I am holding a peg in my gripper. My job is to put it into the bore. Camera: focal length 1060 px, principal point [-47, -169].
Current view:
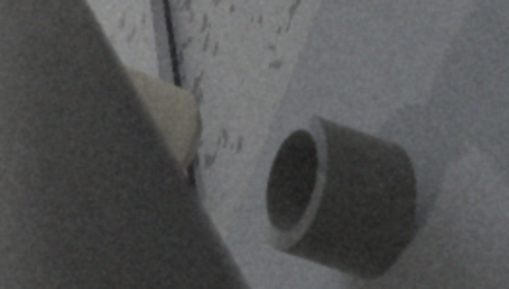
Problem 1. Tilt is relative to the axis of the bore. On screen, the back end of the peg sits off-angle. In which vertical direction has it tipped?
Up
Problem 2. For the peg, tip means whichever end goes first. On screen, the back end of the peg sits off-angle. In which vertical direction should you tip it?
Down
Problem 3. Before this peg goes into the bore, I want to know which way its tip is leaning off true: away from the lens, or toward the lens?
Away from the lens
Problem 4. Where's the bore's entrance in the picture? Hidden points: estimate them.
[291, 179]
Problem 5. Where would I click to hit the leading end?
[185, 142]
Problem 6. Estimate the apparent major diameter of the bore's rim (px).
105
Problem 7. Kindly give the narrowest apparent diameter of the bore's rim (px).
47
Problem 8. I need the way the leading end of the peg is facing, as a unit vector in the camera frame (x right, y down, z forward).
[0.91, 0.41, 0.09]
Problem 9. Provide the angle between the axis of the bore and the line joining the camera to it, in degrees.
64
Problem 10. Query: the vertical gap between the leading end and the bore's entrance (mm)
11.8
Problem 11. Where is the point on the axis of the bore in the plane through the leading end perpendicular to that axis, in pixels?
[182, 142]
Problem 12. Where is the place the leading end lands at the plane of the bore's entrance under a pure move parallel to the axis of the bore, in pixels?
[295, 180]
